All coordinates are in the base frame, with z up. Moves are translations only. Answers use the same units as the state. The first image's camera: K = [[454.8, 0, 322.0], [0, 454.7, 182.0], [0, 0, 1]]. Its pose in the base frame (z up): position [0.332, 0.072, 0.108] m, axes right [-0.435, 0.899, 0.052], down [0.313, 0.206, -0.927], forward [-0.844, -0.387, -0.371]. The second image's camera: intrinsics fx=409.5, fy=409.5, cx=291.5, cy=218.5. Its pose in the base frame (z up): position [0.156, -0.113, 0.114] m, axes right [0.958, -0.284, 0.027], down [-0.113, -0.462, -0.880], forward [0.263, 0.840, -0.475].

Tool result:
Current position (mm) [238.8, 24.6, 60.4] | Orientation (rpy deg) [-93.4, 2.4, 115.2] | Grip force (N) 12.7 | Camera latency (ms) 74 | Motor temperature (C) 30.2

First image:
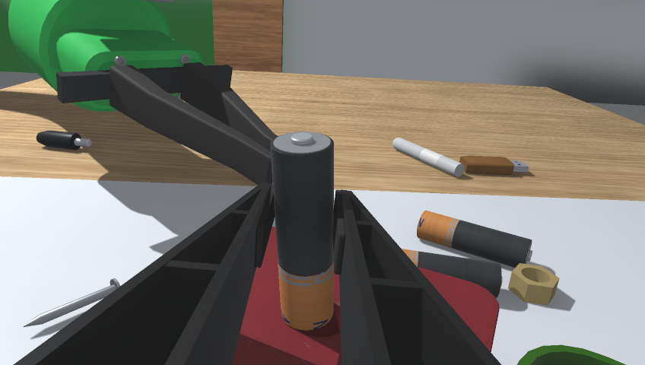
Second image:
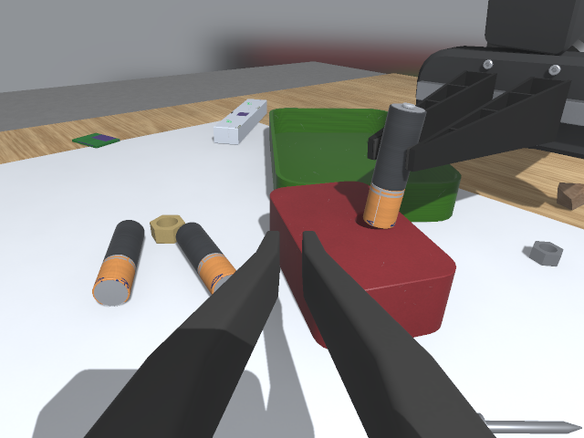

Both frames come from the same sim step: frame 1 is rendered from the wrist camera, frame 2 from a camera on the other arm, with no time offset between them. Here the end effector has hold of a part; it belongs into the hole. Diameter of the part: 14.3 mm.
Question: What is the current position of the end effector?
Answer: [238.8, 24.6, 60.4]

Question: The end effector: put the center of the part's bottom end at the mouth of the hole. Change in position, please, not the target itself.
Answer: [-1.2, 3.1, -0.8]

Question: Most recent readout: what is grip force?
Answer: 12.7 N

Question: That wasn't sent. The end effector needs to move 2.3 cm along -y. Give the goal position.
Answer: [238.8, 1.6, 60.4]
